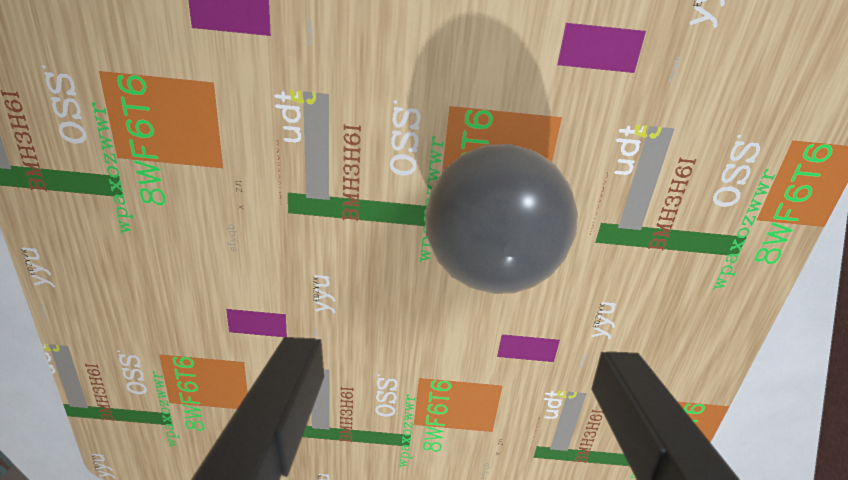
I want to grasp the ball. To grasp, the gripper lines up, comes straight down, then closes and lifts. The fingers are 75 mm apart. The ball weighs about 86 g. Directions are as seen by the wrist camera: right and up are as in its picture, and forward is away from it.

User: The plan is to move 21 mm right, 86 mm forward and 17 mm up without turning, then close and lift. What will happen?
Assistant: It slips out as the fingers close.

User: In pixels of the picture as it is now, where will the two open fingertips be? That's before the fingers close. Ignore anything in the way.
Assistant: [409, 272] and [560, 278]

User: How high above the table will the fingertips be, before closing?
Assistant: 24 mm

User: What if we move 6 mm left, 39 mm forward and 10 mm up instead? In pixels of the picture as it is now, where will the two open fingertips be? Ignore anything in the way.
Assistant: [332, 299] and [532, 308]

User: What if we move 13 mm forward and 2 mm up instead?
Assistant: [334, 339] and [576, 350]

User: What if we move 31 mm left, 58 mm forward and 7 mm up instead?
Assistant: [285, 299] and [460, 307]

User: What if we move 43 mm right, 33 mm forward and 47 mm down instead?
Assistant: [465, 461] and [675, 471]
